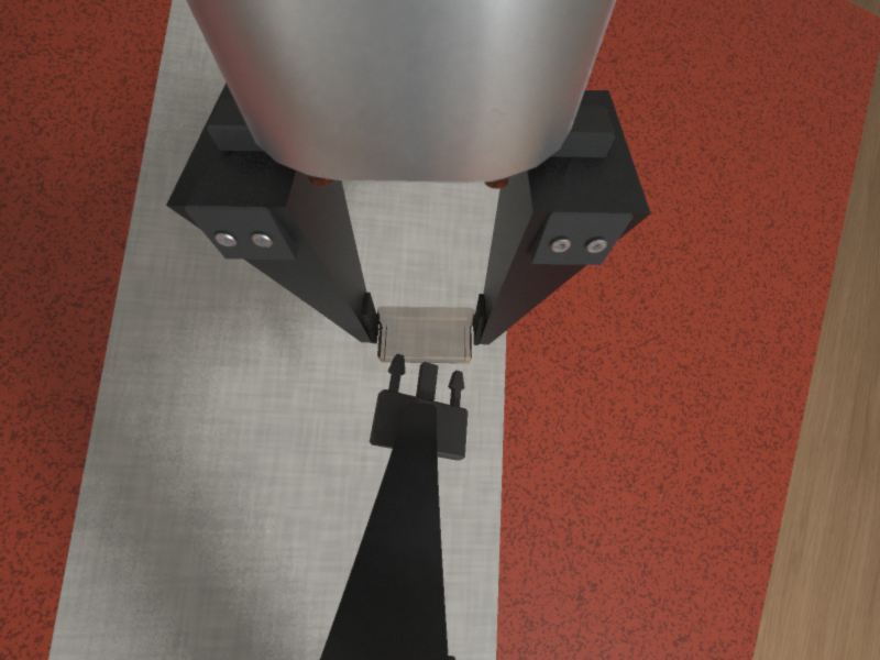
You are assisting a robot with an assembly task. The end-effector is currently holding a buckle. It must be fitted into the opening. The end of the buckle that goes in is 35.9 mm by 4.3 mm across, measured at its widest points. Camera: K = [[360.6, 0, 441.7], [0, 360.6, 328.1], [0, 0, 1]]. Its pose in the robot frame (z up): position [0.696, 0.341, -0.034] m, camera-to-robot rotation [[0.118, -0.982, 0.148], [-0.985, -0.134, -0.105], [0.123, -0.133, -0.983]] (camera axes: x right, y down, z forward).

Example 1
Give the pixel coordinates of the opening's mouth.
(424, 360)
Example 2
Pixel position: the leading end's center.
(429, 364)
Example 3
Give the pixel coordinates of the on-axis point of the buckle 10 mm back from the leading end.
(426, 385)
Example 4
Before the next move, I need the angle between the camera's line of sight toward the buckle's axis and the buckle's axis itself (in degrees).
67.5
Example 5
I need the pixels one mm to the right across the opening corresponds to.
2.2
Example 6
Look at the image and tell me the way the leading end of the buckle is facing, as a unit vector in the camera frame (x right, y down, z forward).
[0.10, -0.87, 0.48]
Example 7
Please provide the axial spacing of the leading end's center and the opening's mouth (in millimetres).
2.7
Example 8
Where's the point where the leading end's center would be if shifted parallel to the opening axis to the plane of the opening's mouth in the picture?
(429, 358)
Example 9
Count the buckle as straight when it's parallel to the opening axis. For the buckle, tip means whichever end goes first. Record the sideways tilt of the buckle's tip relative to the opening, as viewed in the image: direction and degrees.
Right, 5.3°
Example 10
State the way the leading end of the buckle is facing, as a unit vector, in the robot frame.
[0.94, -0.03, -0.34]
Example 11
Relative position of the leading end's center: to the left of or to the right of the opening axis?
right
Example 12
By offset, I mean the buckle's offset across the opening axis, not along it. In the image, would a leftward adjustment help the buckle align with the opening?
Yes
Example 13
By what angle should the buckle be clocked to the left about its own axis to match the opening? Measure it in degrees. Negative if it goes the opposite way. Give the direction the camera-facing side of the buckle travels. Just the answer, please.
24.9
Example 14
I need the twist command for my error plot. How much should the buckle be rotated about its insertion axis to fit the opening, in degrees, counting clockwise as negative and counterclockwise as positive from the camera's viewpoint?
24.9°
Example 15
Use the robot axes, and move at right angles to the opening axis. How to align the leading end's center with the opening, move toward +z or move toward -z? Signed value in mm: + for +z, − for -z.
-3.2
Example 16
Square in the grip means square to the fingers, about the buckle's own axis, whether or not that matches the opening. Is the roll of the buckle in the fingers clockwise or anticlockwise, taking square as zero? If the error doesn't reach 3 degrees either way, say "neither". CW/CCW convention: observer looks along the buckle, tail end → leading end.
clockwise
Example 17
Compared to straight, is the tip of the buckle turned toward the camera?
No
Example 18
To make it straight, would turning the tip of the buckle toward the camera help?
Yes
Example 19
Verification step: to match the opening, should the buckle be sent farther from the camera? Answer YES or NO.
YES
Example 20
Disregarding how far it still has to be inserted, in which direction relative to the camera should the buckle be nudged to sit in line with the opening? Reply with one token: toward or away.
away
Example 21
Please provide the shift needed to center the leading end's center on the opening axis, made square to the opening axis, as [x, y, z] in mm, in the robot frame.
[-0.8, 1.7, -3.2]
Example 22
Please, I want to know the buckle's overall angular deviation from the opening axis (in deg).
10.3
